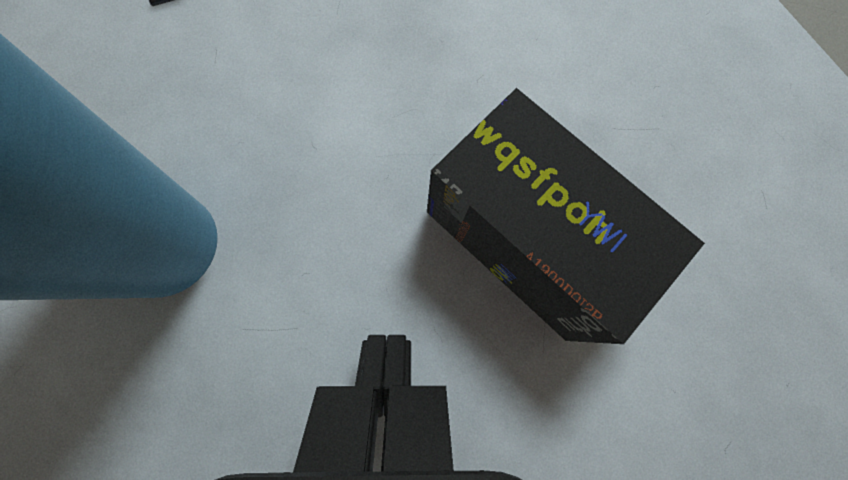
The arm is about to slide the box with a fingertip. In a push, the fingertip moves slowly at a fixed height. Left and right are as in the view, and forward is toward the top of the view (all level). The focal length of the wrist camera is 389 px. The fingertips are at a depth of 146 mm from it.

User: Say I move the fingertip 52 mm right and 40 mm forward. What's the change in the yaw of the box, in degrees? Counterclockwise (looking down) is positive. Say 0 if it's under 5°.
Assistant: 0

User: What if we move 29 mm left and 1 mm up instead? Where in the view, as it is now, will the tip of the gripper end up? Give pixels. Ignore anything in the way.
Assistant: (308, 348)

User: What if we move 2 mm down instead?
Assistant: (387, 348)

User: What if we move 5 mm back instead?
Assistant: (387, 361)

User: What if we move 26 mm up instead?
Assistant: (381, 351)
